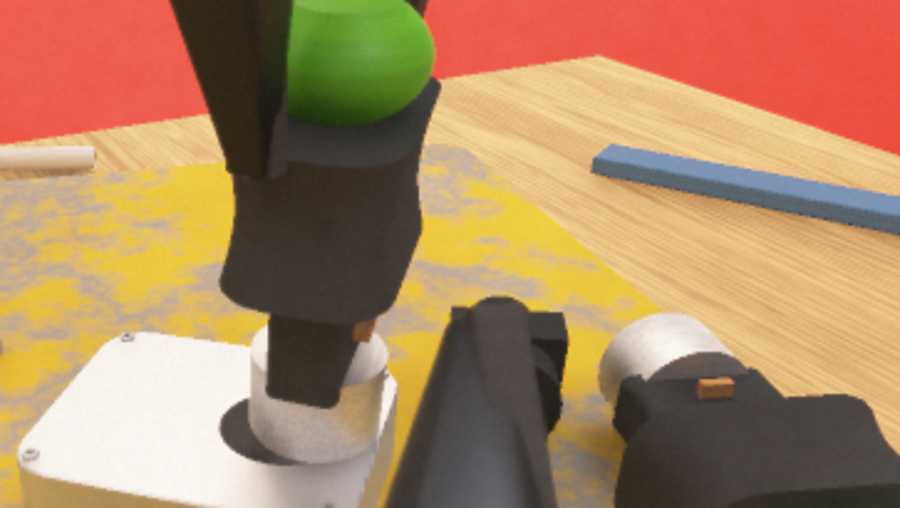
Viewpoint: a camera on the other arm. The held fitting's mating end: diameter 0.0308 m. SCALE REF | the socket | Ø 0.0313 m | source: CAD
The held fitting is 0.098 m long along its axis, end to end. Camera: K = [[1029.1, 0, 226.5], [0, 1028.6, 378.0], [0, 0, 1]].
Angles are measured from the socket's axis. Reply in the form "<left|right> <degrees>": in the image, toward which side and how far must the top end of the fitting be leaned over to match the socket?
left 1.9
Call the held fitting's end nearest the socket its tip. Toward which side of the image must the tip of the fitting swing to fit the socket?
Right
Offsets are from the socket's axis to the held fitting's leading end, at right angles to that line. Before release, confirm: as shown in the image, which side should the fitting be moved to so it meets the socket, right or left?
Left
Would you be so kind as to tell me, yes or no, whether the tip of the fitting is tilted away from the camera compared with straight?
Yes
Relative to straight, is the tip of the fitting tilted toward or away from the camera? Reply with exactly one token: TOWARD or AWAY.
AWAY
